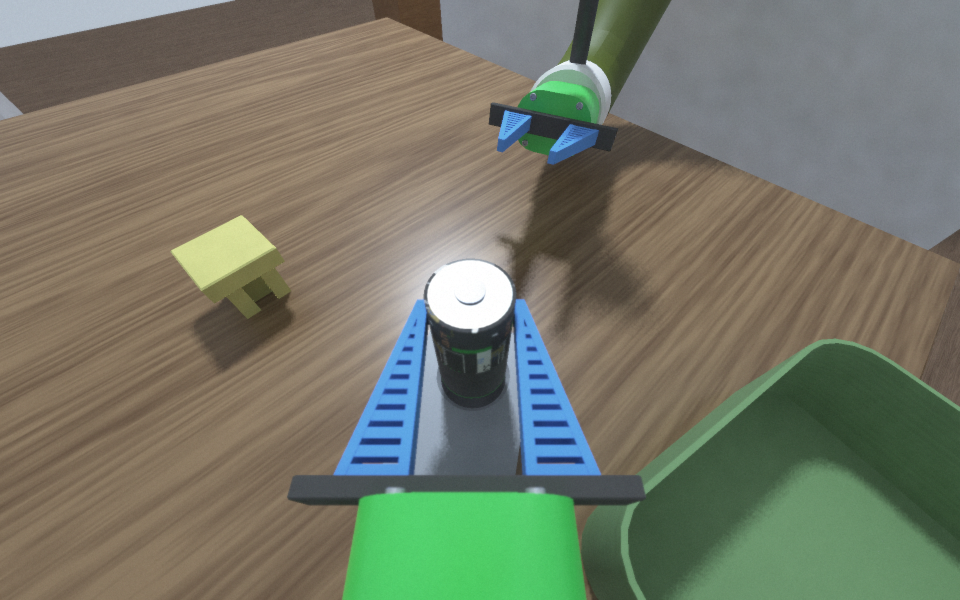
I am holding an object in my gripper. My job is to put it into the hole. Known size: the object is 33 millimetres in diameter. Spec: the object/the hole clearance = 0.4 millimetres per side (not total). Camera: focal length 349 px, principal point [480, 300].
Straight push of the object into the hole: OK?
Yes. It's lined up and straight, so guide it straight in.
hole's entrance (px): [473, 374]
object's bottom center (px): [472, 366]
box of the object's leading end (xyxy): [439, 337, 506, 398]
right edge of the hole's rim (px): [505, 373]
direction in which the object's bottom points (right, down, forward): [0.00, 0.58, 0.81]
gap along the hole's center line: 9 mm
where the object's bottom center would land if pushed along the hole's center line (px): [473, 373]
